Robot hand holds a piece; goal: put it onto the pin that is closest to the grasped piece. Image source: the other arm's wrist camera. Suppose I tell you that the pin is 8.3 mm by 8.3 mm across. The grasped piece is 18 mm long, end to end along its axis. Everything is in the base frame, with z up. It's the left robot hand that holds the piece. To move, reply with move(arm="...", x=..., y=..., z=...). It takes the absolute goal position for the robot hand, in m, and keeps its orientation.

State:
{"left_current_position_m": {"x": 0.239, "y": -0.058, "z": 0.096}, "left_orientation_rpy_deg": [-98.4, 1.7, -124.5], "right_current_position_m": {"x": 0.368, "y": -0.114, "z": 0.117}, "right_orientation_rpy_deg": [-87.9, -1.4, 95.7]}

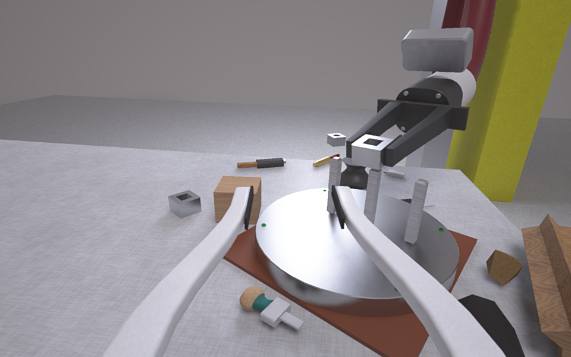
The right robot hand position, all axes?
{"x": 0.368, "y": -0.114, "z": 0.117}
